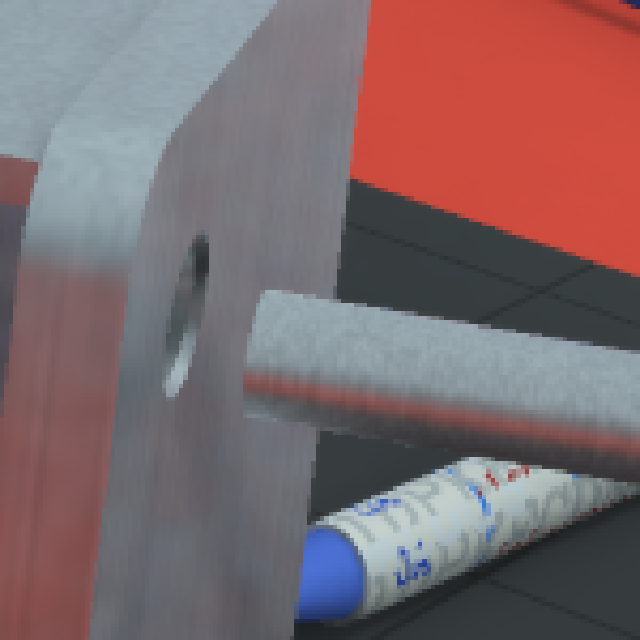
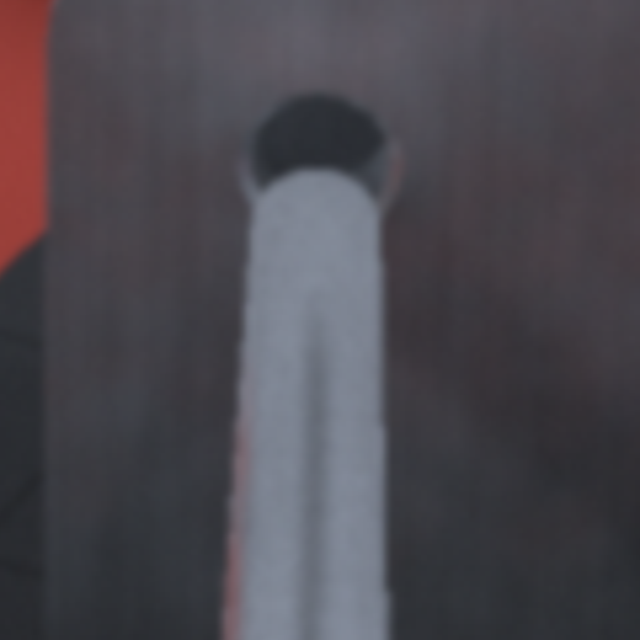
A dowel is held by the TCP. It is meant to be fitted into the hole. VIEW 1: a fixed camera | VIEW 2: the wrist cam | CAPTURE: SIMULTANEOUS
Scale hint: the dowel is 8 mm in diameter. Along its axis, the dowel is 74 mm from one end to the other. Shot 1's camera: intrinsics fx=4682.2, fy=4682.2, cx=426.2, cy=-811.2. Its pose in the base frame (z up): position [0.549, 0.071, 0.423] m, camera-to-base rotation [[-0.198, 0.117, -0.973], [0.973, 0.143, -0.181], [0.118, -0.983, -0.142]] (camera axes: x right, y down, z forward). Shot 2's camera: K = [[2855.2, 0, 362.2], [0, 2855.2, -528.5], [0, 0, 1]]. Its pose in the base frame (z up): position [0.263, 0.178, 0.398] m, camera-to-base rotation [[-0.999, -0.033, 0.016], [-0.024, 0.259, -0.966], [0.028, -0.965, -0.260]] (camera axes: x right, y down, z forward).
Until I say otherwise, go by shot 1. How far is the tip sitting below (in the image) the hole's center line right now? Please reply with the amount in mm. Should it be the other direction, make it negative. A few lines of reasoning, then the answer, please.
Tip at (256, 352), hole at (186, 314)
Gap along the axis ≈ 4.9 mm
Pushed straight in, it lands at (183, 338)
Its miss has a component of 24.1 px toward the bottom of the picture
Scale that way ≈ 16.01 px/mm
Offset = 24.1 / 16.01 = 1.5 mm
So: +1.5

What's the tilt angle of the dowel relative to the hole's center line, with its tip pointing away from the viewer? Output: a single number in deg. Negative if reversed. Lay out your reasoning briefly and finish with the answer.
If it were straight, the dowel would be seen about 80° from end-on
It's seen about 81° from end-on
Its tail end leans 81 - 80 = 1° away from the viewer, so its tip points toward the viewer
So: -1

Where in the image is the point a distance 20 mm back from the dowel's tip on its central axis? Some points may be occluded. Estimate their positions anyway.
(563, 405)

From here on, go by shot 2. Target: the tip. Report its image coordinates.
(315, 227)

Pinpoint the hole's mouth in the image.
(319, 166)

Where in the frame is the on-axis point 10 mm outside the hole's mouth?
(313, 247)

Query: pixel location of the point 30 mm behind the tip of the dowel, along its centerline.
(308, 514)

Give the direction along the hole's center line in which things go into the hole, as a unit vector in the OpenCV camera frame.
[0.02, -0.26, 0.97]

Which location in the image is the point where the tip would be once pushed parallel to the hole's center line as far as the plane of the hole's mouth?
(318, 188)

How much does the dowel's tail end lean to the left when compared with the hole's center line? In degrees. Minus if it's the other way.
-1

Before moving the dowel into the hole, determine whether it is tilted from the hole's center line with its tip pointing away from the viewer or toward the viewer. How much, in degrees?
Away, 1°
